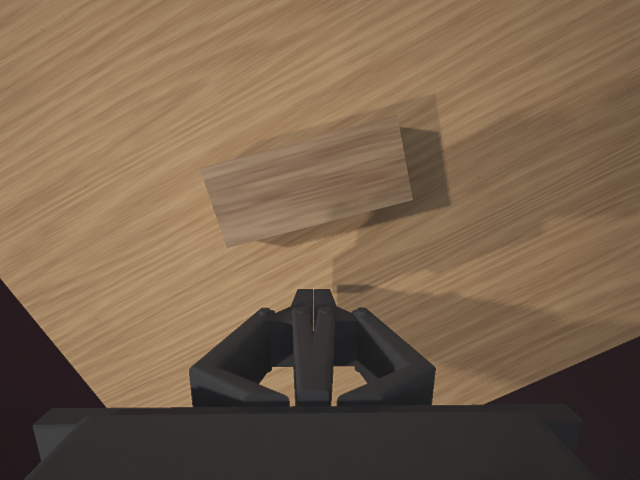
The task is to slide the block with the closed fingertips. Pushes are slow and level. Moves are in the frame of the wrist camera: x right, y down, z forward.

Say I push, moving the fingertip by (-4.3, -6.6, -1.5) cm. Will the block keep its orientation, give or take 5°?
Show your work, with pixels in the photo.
The push goes from (313, 307) to (223, 176).
In the photo, it goes mostly up.
The center of mass is at (308, 183).
The push's line passes left of the center of mass.
Pushing up, left of the center of mass, turns it clockwise.
Answer: No

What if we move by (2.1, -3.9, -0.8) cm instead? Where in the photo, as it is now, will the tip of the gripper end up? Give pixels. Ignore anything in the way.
(355, 233)

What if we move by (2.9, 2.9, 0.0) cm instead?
(367, 362)
